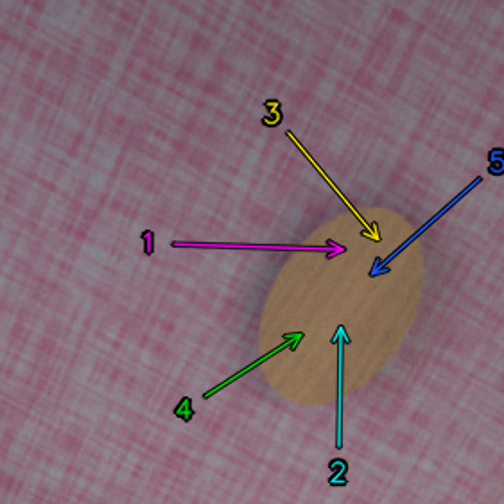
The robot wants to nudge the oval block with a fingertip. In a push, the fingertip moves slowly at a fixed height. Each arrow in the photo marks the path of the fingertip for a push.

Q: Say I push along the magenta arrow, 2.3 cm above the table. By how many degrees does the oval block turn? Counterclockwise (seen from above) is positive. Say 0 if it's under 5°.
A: -28
